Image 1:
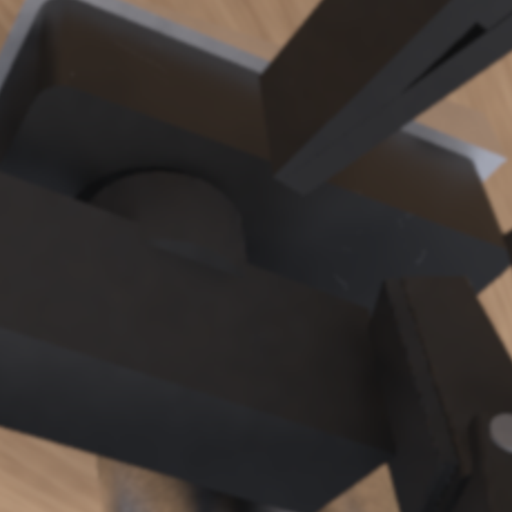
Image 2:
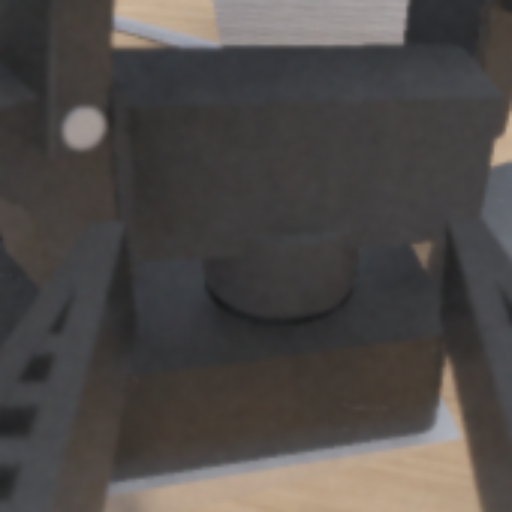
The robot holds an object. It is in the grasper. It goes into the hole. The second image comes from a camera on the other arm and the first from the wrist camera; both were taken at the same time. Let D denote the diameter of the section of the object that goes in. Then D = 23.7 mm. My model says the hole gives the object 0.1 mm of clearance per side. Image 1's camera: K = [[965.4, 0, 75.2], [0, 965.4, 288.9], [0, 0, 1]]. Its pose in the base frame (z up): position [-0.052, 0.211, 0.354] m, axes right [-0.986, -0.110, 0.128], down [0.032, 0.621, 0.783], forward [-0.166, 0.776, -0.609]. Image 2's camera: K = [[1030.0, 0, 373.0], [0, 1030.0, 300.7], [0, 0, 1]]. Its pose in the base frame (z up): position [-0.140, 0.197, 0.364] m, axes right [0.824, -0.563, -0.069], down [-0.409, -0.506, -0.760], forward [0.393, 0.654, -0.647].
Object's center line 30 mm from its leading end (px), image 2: (291, 96)
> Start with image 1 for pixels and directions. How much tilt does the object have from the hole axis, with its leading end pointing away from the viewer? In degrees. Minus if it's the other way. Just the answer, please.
0
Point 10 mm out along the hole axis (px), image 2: (280, 226)
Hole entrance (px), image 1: (144, 227)
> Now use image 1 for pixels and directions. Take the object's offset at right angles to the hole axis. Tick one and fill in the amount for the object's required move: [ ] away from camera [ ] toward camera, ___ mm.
Away from camera, 2.1 mm
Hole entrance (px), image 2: (279, 278)
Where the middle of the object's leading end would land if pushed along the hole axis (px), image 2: (279, 289)
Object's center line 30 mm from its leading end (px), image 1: (160, 404)
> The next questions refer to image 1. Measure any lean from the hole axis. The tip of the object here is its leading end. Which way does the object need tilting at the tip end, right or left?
Left
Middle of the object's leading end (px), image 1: (159, 230)
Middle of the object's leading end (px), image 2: (279, 274)
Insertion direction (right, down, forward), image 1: [0.00, -0.75, 0.66]
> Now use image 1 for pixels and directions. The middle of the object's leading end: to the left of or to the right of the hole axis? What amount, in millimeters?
Right, 2.1 mm
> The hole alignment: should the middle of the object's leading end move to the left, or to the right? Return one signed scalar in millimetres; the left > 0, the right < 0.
+2.1
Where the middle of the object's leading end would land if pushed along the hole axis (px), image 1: (157, 216)
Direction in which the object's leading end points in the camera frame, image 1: [0.05, -0.75, 0.66]
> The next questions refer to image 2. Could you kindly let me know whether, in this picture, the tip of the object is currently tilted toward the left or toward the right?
The tip is tilted toward the left.
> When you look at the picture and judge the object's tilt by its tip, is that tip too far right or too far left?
The tip is too far left.
